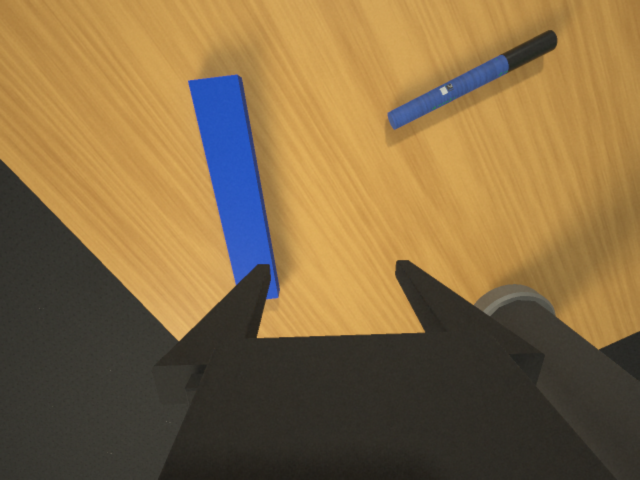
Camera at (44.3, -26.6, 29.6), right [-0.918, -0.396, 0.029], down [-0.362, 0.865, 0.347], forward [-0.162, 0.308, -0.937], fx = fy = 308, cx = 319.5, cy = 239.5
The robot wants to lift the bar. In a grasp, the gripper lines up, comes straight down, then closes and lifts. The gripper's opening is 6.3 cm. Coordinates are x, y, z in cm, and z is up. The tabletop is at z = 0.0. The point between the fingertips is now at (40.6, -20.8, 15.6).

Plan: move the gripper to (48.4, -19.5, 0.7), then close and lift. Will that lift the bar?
Yes.
